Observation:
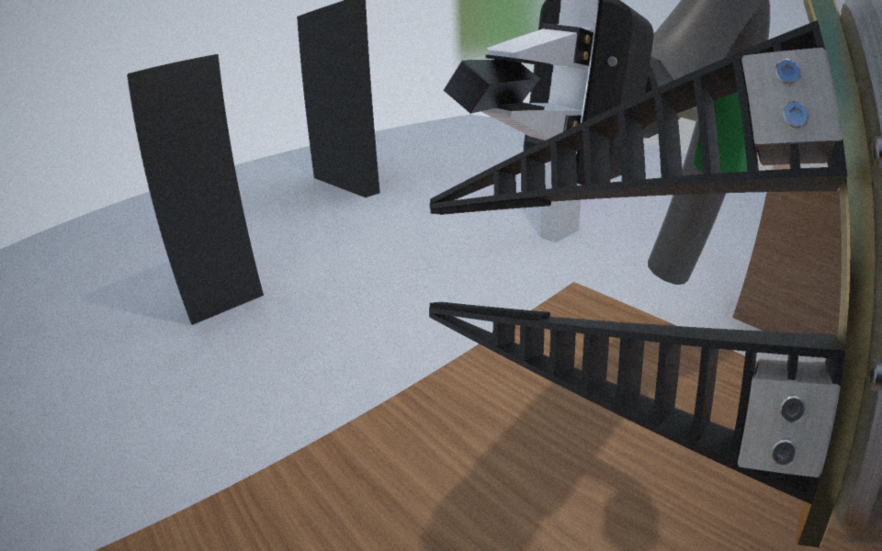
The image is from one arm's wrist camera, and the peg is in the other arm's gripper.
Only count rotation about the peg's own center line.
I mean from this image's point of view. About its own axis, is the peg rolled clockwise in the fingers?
Yes
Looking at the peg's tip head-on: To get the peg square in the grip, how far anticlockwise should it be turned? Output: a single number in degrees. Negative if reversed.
31
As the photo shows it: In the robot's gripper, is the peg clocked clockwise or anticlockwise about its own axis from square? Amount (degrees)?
31° clockwise
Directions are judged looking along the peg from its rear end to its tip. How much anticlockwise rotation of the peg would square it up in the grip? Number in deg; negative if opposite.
-31
